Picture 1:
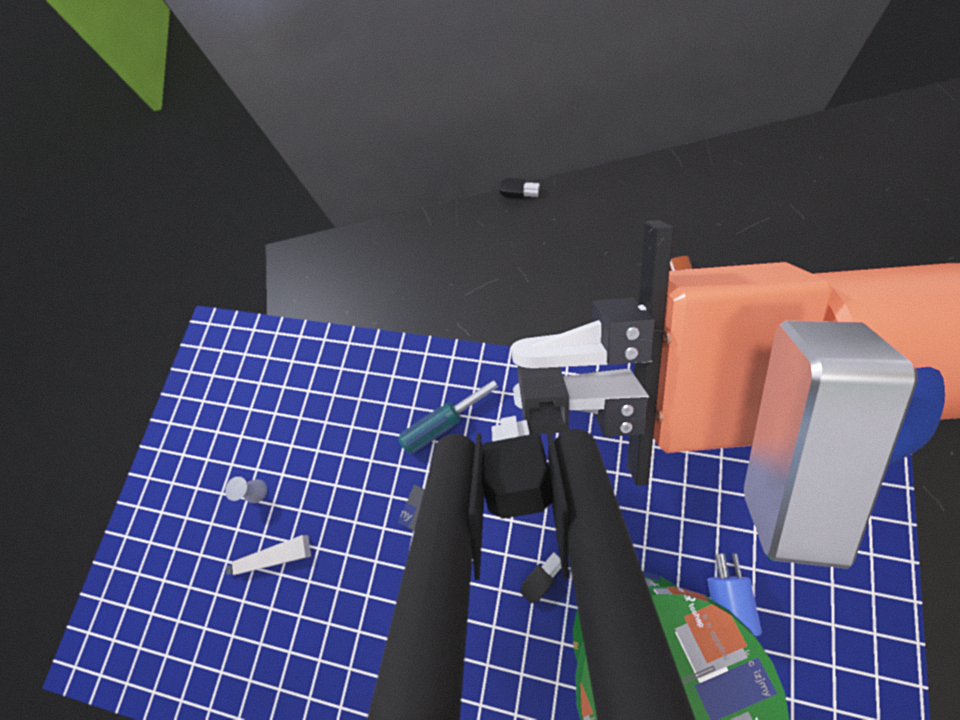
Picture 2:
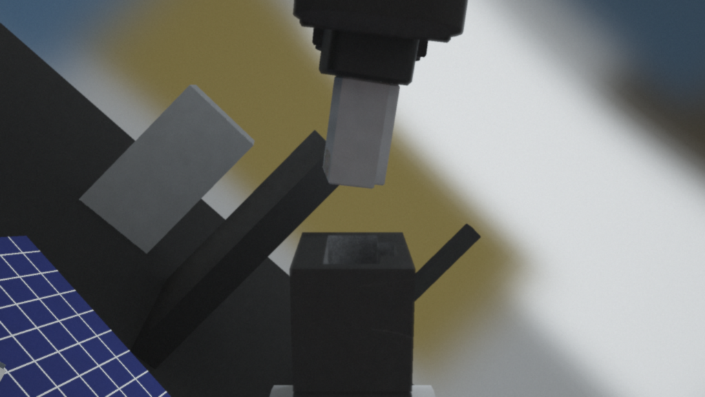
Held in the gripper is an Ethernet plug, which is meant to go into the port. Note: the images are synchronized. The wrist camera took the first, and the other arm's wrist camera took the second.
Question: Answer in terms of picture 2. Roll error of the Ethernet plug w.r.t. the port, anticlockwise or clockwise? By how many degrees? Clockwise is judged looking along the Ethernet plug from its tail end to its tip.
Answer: anticlockwise, 8 deg
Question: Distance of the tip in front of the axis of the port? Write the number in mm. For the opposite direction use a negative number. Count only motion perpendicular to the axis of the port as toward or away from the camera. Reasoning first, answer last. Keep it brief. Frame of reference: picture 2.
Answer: Picture 2: tip at (346, 178), port at (352, 248)
Picture 1: tip at (510, 431), port at (547, 416)
Let g be the gap along the axis, d the offset away from picture 2's camera, and s the offset to the right in picture 2
s ≈ -0.9 mm
In picture 2 it looks 10.7 mm out along the axis: 0.95 g + 0.31 d = 10.7
In picture 1 it looks -12.9 mm across the axis (right is positive): -0.99 d + 0.16 s = -12.9
Solving: g = 7.1 mm, d = 12.9 mm
Answer: -12.9
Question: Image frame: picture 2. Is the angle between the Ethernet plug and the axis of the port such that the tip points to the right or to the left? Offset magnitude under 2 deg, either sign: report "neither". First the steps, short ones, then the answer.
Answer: Tip at (346, 178)
20 mm back along its center line: (365, 44)
If it were straight, that would be at (346, 42)
The difference has a component of 19.6 px to the right
At about 6.89 px/mm, that's 19.6 / 6.89 = 2.8 mm
Its tail end leans asin(2.8 / 20) = 8° that way, so its tip points to the left
Answer: left
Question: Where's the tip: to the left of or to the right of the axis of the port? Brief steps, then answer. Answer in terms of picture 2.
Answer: Tip at (346, 178), port at (352, 248)
Gap along the axis ≈ 7.1 mm
Pushed straight in, it lands at (346, 222)
Its miss has a component of 5.9 px to the left
Scale that way ≈ 6.93 px/mm
Offset = 5.9 / 6.93 = 0.9 mm
Answer: left
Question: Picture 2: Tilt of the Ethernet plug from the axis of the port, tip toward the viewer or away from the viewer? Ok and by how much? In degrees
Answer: away, 1 deg
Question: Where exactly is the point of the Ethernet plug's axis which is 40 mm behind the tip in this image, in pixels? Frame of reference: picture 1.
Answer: (519, 500)
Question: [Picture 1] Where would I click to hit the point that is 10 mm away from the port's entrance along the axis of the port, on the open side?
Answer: (550, 432)
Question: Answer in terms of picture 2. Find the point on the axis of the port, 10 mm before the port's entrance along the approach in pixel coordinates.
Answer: (352, 173)
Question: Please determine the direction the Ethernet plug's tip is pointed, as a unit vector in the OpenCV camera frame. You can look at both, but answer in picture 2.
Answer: [-0.14, 0.96, 0.22]
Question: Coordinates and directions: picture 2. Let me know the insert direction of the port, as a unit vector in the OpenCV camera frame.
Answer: [0.00, 0.98, 0.21]
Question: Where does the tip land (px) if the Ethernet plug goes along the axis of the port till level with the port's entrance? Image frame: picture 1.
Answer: (509, 420)
